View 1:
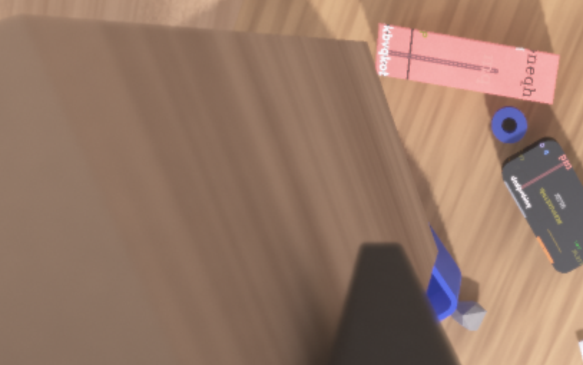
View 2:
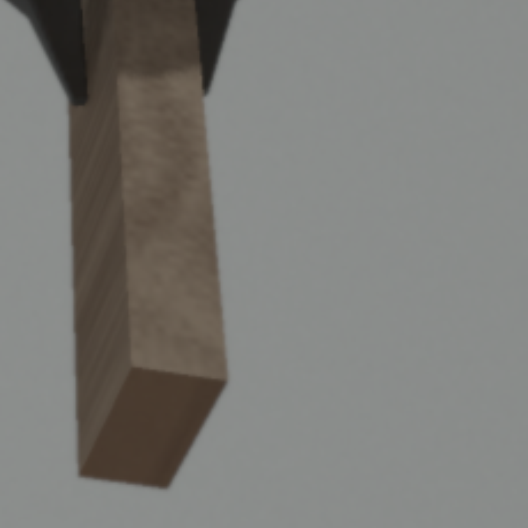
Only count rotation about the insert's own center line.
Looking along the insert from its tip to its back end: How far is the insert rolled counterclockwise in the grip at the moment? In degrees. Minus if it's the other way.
-16
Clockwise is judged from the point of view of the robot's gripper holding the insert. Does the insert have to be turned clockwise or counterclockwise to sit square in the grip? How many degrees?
clockwise, 16 degrees
